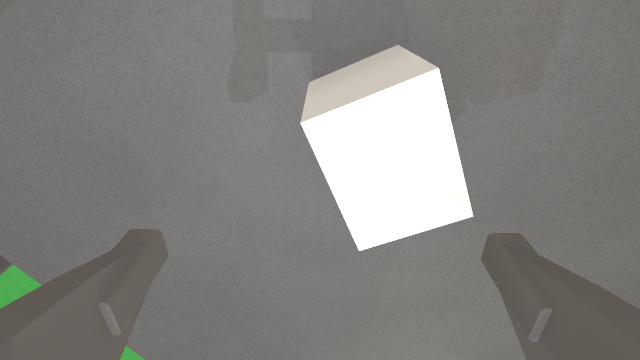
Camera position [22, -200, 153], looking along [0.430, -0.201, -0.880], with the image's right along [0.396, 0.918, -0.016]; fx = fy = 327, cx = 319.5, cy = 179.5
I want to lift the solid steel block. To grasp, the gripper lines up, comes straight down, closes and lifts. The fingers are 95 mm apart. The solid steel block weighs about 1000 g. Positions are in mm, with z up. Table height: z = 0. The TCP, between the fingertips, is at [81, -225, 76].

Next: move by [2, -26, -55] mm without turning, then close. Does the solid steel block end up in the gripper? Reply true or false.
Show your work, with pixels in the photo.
Open fingertips: [173, 186] and [376, 188]
Their height above the table: 20 mm
Way in: a finger hits the solid steel block at [418, 231].
Answer: false
